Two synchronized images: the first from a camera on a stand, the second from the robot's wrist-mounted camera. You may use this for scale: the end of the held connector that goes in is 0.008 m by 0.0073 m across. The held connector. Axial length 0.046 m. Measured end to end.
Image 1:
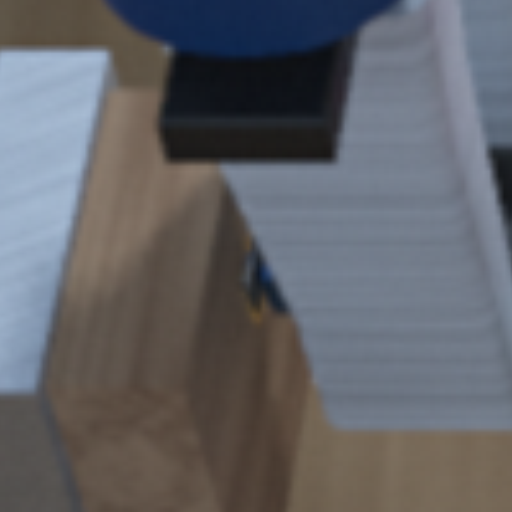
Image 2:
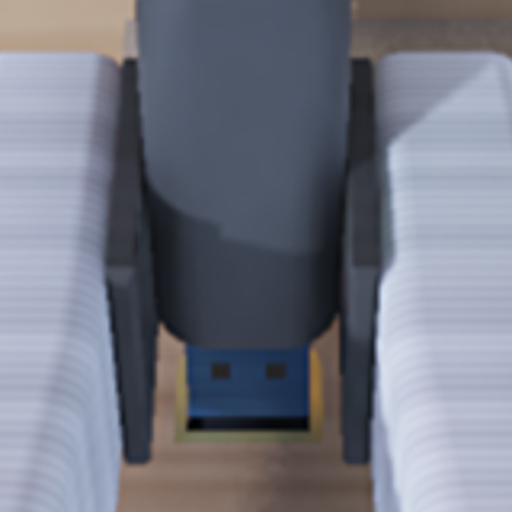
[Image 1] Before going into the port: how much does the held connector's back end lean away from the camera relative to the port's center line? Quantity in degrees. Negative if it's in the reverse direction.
0
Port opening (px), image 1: (256, 270)
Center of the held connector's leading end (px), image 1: (272, 270)
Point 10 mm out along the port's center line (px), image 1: (355, 270)
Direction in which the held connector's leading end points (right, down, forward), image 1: [-0.99, 0.01, 0.13]
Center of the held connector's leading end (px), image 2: (249, 366)
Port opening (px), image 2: (249, 378)
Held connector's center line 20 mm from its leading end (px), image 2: (247, 187)
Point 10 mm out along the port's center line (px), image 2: (247, 294)
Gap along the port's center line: 1.6 mm
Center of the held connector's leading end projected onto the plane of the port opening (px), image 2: (249, 379)
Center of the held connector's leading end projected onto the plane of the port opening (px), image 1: (256, 270)
